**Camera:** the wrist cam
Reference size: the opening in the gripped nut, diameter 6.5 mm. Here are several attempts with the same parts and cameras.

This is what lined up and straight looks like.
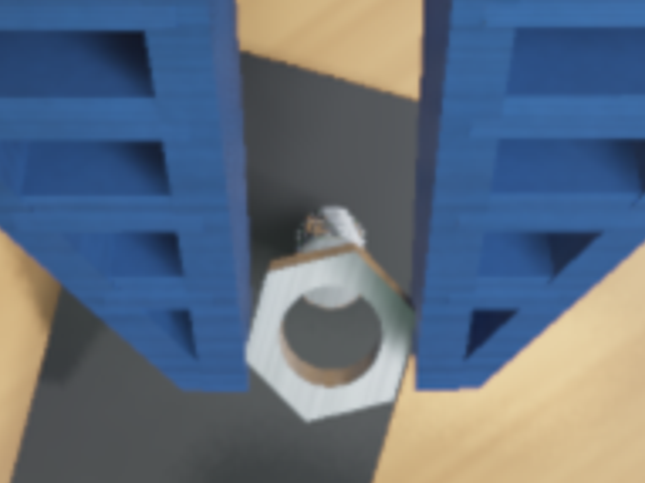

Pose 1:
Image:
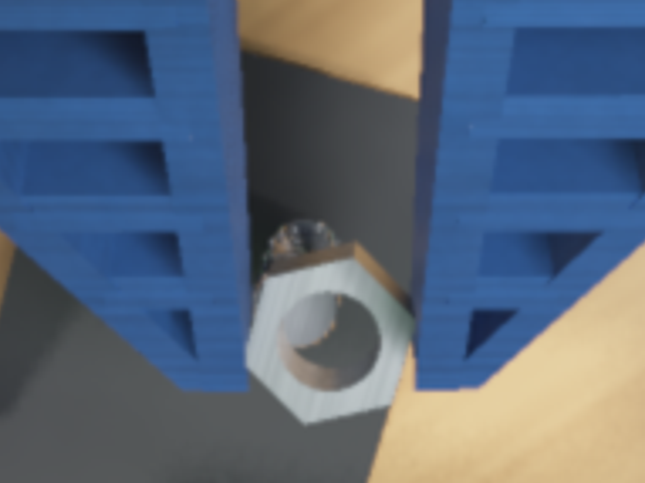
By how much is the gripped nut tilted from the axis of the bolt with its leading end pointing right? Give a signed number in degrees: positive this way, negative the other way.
1.3

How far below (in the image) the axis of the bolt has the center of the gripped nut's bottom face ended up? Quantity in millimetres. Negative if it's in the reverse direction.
0.2

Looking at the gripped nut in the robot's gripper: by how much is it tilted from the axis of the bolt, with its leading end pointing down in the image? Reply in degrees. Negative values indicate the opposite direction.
-2.4
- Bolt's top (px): (295, 307)
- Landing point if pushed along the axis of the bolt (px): (333, 310)

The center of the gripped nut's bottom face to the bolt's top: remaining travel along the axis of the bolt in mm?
Can't tell exactly from nearly end-on: roughly 0 to 7 mm. A look from the side would settle it.

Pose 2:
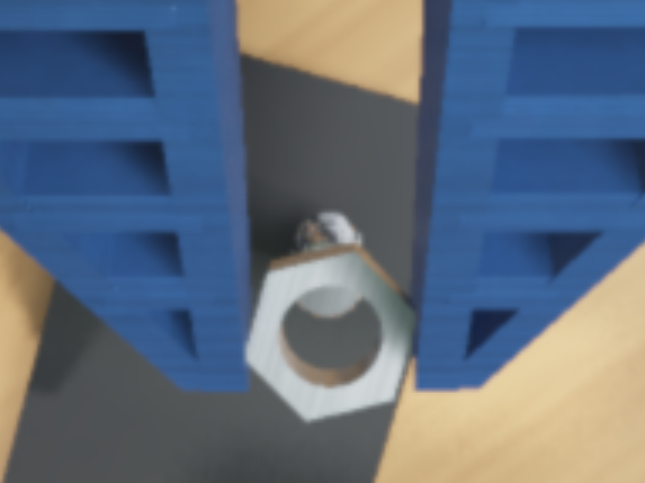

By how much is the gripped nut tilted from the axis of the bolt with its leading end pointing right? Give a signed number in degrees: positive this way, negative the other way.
0.0

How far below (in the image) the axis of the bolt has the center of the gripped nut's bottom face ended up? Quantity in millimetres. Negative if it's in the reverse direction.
0.1

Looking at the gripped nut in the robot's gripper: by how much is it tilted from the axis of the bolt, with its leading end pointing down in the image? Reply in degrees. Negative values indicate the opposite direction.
-0.2
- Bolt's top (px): (327, 280)
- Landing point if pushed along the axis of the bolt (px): (330, 281)

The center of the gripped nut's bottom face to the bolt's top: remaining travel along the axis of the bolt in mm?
Can't tell exactly from nearly end-on: roughly 9 to 22 mm. A look from the side would settle it.
